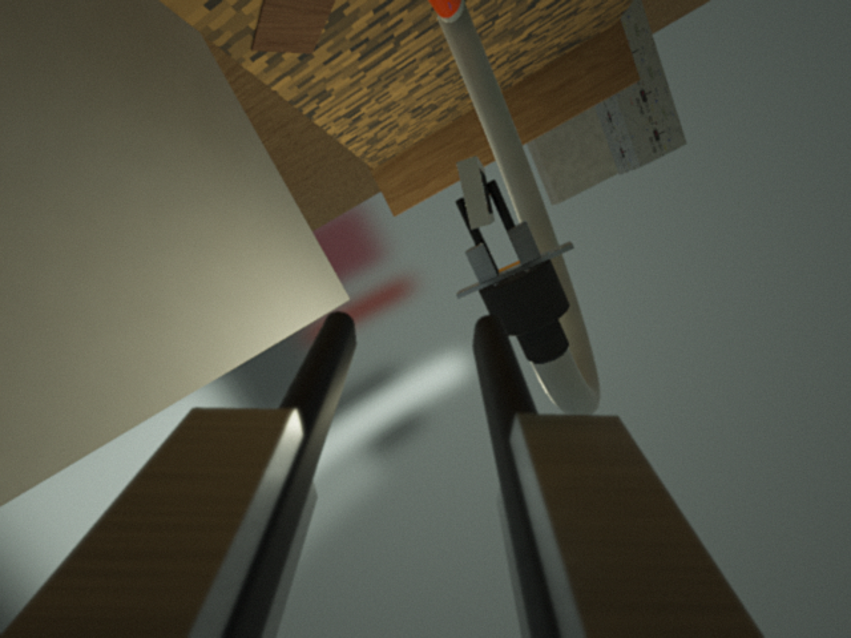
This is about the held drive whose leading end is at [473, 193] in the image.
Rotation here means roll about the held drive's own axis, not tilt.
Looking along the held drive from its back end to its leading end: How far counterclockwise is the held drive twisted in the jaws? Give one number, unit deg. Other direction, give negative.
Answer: +12
